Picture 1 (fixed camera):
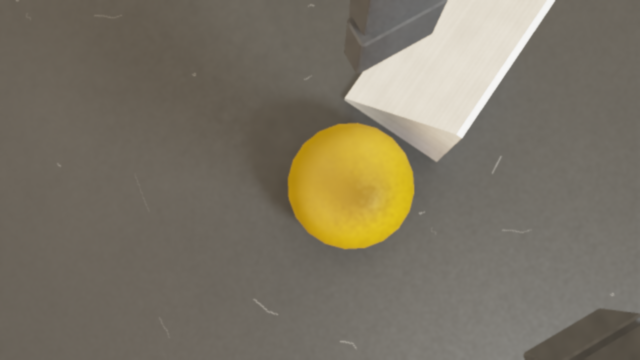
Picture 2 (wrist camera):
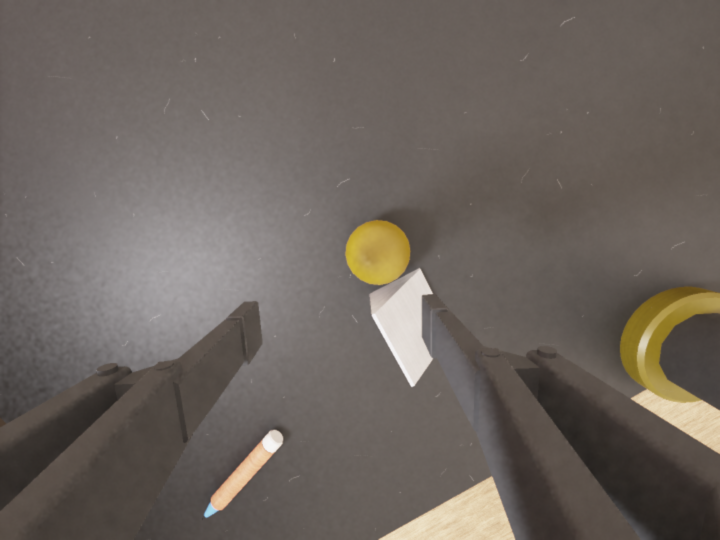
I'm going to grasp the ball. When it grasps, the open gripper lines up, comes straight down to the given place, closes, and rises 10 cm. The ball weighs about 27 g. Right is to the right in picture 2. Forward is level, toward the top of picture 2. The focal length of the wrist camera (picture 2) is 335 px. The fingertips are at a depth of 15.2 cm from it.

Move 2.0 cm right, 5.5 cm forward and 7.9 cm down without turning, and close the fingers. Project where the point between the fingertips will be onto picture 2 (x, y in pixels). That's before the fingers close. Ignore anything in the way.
[377, 197]

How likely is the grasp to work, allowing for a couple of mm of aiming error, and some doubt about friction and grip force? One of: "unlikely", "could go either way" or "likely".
unlikely
